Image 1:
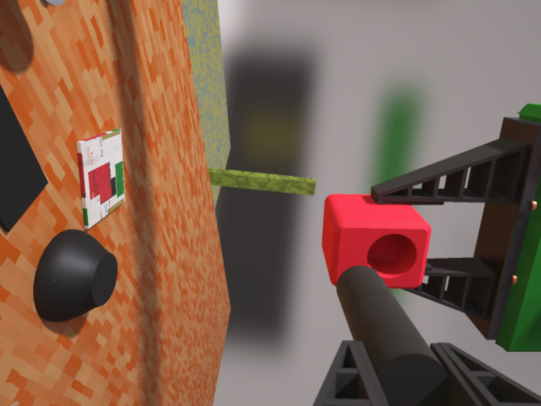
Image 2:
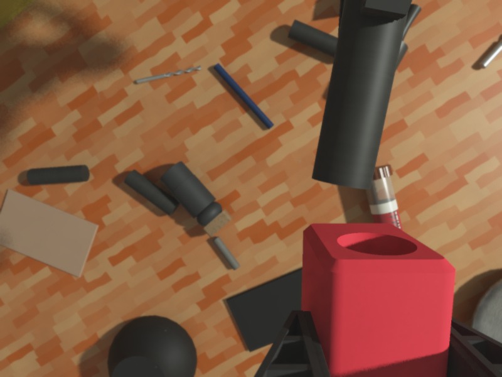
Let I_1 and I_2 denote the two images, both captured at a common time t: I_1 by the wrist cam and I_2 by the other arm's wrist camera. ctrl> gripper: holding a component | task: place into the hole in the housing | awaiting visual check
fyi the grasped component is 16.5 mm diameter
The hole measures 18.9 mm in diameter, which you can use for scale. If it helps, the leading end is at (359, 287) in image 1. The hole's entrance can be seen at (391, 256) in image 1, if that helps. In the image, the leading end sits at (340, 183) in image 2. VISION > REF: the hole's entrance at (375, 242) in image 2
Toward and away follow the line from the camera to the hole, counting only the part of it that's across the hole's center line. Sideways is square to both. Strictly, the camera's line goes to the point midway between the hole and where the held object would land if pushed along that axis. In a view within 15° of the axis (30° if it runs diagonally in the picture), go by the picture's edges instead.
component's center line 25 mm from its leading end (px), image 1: (377, 321)
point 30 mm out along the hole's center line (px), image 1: (419, 302)
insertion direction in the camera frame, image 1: [0.02, -0.34, 0.94]
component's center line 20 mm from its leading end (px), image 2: (354, 112)
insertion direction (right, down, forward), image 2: [0.00, 0.99, 0.15]
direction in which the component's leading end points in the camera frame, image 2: [-0.16, 0.98, 0.13]
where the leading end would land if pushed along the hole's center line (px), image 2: (338, 228)
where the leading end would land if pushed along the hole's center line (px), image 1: (352, 268)
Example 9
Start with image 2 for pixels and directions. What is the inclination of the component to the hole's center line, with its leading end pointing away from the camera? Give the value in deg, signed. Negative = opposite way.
-3.3
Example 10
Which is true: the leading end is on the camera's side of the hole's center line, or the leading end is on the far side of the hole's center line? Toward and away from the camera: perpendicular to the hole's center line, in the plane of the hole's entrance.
far side
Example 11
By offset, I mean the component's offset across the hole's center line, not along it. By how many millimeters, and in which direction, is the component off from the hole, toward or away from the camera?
12 mm away from the camera
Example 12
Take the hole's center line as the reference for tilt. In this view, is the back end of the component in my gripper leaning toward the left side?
No
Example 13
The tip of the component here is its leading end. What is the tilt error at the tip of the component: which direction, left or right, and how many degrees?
Left, 8.7°
